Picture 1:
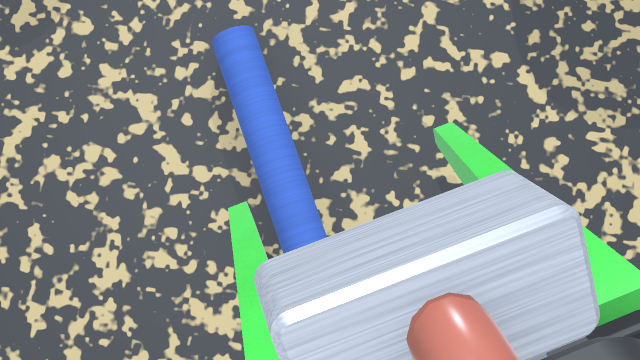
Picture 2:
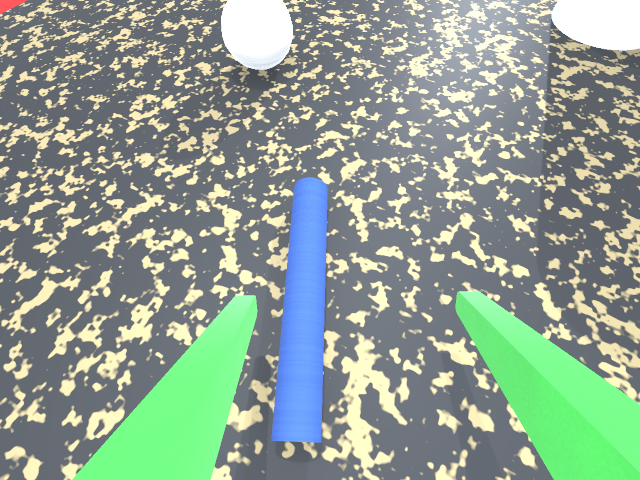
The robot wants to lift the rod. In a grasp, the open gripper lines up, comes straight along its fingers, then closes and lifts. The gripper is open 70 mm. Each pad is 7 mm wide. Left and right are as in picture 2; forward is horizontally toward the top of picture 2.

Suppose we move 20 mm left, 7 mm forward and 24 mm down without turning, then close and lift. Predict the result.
It's held firmly, and lifts cleanly.
